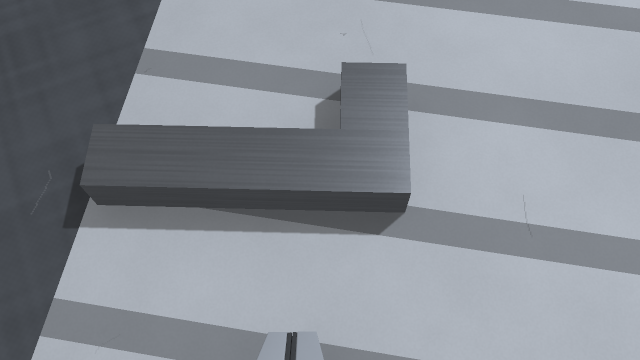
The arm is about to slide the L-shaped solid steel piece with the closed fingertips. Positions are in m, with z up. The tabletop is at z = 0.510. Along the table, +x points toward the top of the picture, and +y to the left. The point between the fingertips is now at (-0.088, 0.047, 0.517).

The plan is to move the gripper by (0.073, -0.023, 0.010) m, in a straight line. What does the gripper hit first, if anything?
The L-shaped solid steel piece

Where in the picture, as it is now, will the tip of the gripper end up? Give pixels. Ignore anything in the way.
(368, 114)

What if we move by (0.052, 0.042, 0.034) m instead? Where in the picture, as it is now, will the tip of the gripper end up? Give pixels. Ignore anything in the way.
(129, 135)
